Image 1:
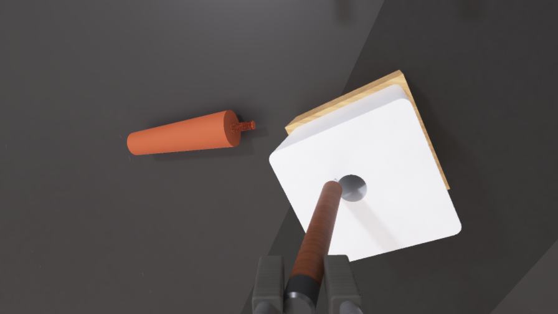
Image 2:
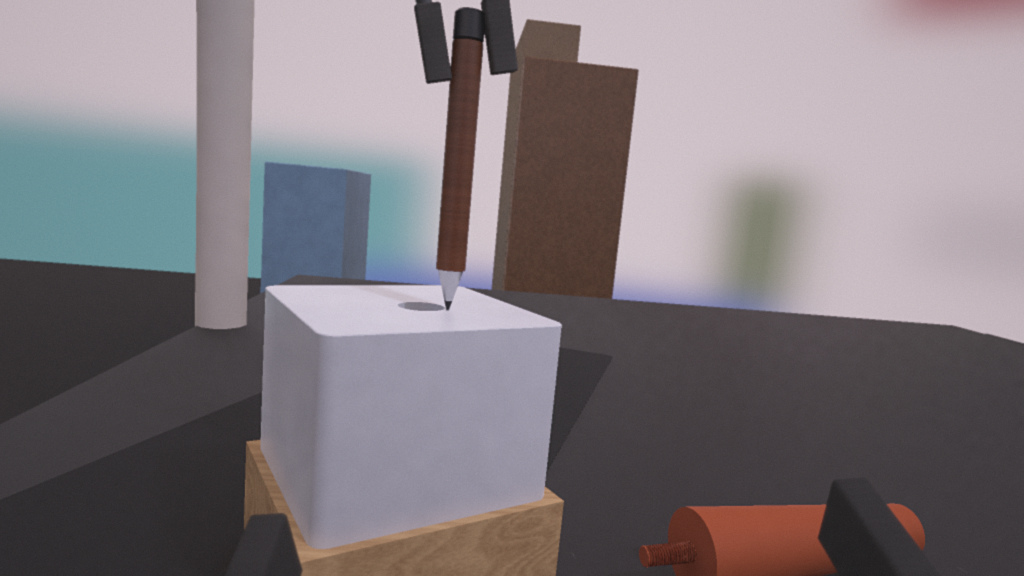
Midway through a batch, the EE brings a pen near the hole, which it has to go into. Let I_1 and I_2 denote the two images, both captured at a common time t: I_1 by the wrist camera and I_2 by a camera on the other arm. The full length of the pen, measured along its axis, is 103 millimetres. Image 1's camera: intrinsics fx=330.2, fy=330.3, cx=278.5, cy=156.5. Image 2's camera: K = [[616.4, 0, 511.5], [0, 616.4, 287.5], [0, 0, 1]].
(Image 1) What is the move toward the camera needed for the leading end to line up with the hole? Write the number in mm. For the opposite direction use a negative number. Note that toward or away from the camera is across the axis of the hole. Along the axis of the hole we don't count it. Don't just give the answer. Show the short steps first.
Image 1: leading end at (335, 179), hole at (351, 188)
Image 2: leading end at (447, 310), hole at (421, 306)
Let g be the gap along the axis, d the offset away from image 1's camera, and s the offset to the right in image 1
s ≈ -10.2 mm
In image 1 it looks -3.5 mm out along the axis: 0.41 g + 0.91 d + 0.06 s = -3.5
In image 2 it looks -0.8 mm out along the axis: 0.98 g + 0.18 d + 0.04 s = -0.8
Solving: g = 0.2 mm, d = -3.3 mm
=> -3.3
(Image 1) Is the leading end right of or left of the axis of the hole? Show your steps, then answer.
Leading end at (335, 179), hole at (351, 188)
Gap along the axis ≈ 0.1 mm
Pushed straight in, it lands at (335, 179)
Its miss has a component of 17.9 px left
Scale that way ≈ 1.75 px/mm
Offset = 17.9 / 1.75 = 10.2 mm
=> Left
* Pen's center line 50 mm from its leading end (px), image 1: (322, 221)
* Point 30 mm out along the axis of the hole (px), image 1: (347, 212)
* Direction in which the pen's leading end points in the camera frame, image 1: [0.27, -0.31, 0.91]
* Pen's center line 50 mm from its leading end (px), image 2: (458, 170)
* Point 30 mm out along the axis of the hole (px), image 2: (427, 224)
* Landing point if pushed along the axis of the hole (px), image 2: (447, 310)
